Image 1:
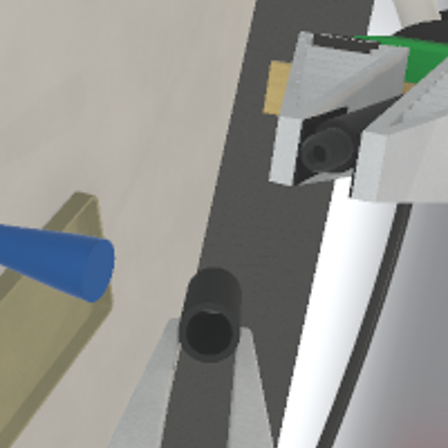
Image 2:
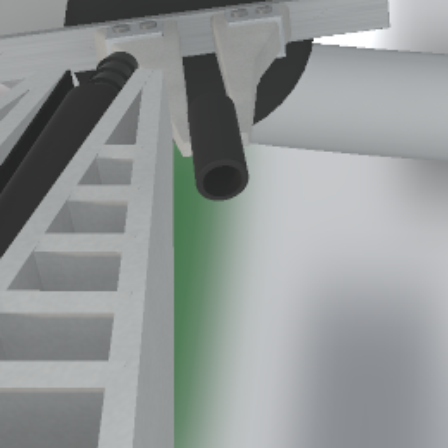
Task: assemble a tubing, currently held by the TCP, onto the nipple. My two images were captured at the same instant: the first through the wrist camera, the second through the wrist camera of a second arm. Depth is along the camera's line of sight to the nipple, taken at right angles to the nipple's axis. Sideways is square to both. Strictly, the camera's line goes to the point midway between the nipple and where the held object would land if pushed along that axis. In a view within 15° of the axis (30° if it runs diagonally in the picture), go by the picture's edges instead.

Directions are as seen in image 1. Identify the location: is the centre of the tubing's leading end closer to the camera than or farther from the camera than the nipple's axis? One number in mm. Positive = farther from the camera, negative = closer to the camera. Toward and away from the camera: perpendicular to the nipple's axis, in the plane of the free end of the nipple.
31.7

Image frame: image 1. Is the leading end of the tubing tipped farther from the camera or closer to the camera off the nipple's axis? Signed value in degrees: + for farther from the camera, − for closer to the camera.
15

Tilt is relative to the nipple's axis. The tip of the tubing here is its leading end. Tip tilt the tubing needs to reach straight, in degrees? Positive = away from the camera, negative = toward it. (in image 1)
-15°

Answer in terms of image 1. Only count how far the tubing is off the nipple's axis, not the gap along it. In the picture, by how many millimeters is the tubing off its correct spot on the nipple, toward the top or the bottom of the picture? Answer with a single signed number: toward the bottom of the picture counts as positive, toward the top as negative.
+12.8 mm

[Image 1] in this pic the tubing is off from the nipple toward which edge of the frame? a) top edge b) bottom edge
b

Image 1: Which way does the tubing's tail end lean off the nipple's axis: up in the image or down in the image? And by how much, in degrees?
11° down

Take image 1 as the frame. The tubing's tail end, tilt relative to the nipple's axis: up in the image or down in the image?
Down

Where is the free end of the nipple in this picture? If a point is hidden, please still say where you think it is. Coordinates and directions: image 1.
(316, 155)

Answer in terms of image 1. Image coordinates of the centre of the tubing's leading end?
(214, 293)

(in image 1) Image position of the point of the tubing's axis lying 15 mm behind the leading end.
(211, 315)

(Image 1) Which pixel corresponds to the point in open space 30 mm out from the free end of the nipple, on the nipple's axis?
(270, 176)

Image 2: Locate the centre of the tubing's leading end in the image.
(222, 181)

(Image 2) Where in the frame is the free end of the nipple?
(122, 64)

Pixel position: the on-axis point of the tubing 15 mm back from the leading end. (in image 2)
(215, 137)

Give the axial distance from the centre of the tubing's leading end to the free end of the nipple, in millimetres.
3.3

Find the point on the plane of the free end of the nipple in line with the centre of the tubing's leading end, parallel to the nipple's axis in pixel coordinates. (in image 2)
(219, 191)

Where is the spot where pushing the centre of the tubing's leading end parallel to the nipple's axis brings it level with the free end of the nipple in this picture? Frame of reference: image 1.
(219, 289)

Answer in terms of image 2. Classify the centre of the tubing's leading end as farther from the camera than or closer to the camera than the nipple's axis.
Farther
